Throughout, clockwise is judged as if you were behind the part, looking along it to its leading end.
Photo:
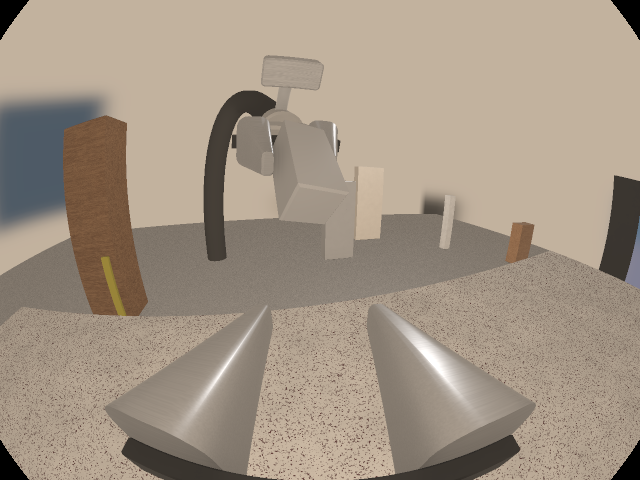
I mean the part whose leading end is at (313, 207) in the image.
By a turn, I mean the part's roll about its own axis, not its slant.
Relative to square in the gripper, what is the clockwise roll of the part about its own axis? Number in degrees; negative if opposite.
-13
